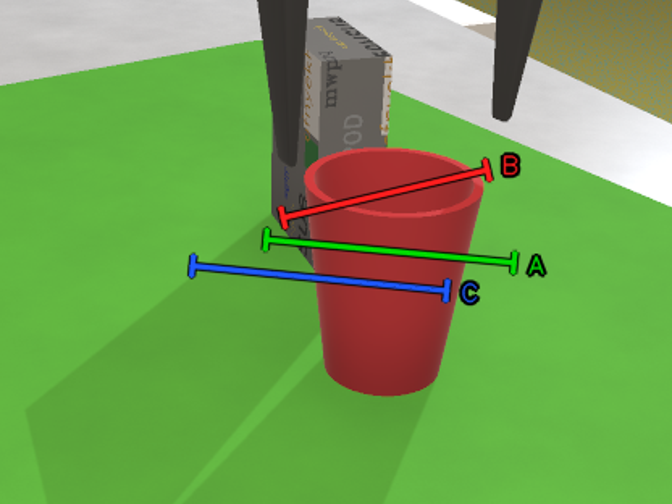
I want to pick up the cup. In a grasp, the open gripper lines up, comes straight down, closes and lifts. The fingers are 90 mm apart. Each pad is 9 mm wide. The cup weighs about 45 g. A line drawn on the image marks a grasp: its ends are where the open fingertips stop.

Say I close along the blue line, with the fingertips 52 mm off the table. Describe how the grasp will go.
A finger catches its edge, and pushes it aside.
